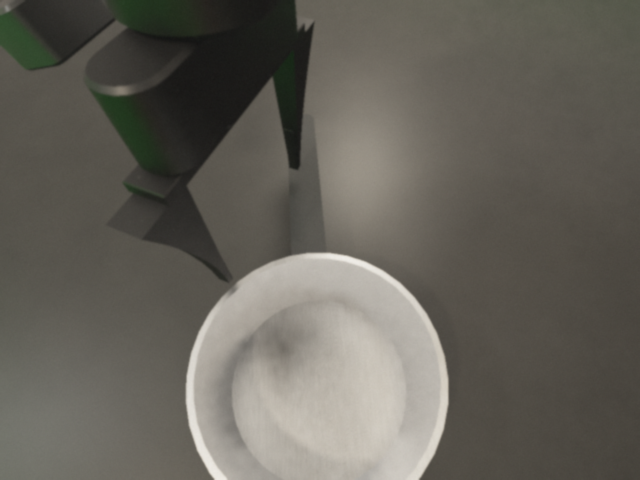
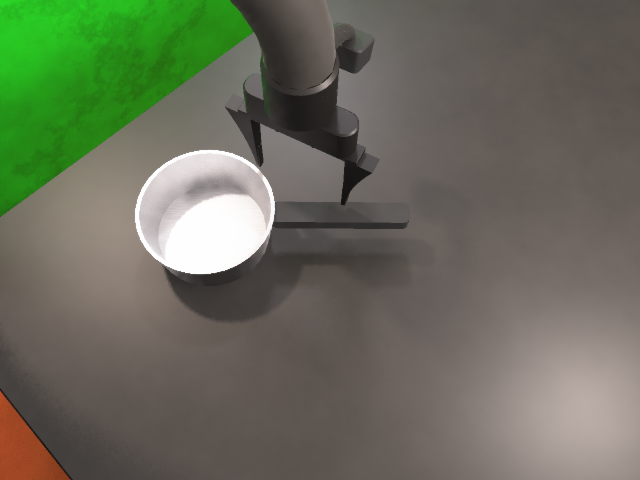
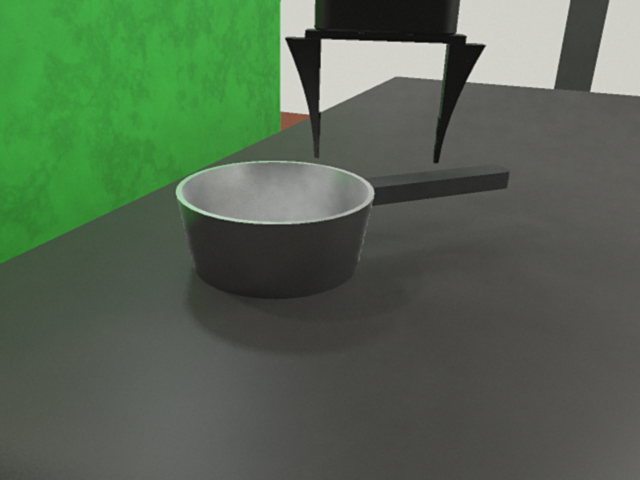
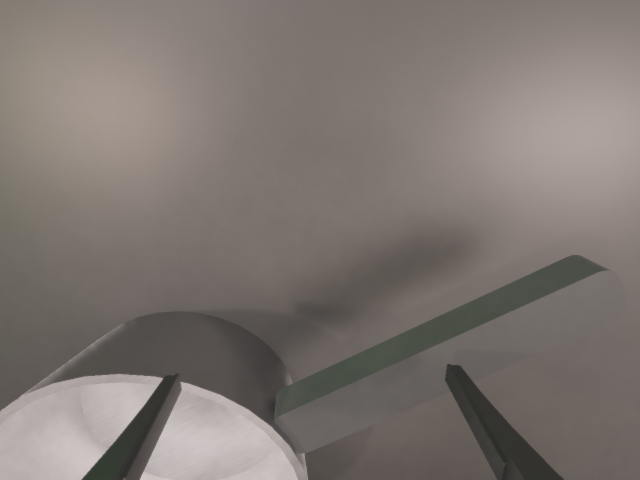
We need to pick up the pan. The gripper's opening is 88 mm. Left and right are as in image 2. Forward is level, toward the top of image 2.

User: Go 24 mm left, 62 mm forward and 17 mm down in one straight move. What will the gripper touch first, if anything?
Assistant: Nothing
